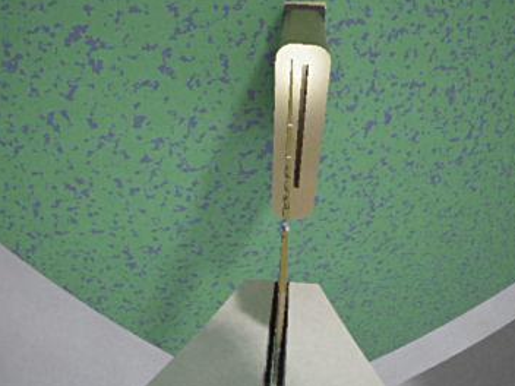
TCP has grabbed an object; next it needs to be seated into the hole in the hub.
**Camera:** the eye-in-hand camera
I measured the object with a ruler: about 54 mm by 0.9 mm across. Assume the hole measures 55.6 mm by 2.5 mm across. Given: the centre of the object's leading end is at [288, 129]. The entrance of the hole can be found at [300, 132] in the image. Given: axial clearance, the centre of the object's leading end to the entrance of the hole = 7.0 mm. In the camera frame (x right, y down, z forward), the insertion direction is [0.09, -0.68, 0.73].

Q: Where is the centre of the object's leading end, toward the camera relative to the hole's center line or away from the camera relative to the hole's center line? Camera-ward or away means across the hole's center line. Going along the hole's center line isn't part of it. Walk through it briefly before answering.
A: Tip at [288, 129], hole at [300, 132]
Gap along the axis ≈ 7.0 mm
Pushed straight in, it lands at [289, 119]
Its miss has a component of 11.7 px toward the camera
Scale that way ≈ 2.28 px/mm
Offset = 11.7 / 2.28 = 5.1 mm
=> Toward
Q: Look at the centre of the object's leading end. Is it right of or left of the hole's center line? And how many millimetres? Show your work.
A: Tip at [288, 129], hole at [300, 132]
Gap along the axis ≈ 7.0 mm
Pushed straight in, it lands at [289, 119]
Its miss has a component of 12.1 px left
Scale that way ≈ 2.67 px/mm
Offset = 12.1 / 2.67 = 4.5 mm
=> Left, 4.5 mm
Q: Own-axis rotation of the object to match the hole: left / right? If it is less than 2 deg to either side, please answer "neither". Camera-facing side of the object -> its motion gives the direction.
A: neither
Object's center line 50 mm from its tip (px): [283, 232]
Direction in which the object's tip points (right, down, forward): [0.06, -0.68, 0.73]
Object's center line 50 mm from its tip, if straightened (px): [279, 233]
